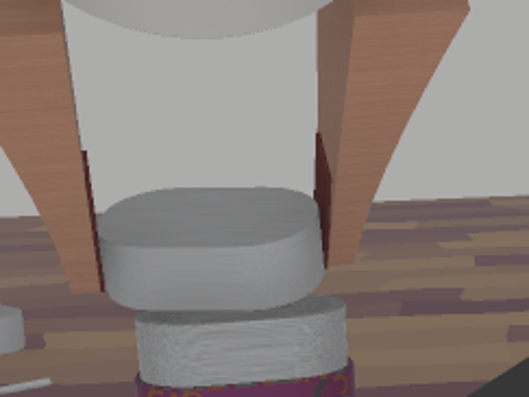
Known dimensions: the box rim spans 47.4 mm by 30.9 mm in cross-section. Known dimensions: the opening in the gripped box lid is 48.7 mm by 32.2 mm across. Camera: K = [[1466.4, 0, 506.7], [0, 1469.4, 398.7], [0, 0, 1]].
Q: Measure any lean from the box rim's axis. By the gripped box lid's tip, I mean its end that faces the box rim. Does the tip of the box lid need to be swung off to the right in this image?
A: No.

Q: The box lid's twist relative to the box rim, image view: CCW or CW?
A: CW

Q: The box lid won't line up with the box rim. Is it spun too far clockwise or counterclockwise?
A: It's spun 17.6° too far clockwise.

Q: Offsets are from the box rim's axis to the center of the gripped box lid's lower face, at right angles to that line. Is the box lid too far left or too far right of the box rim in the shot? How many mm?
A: Left, 4.9 mm

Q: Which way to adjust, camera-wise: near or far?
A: Near.

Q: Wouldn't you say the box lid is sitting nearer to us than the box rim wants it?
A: No

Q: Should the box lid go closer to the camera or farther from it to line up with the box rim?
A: Closer

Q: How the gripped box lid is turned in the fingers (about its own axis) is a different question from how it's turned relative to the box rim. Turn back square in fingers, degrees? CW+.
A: -19.8°

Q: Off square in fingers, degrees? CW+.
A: +19.8°

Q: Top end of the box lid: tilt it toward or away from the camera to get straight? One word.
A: away
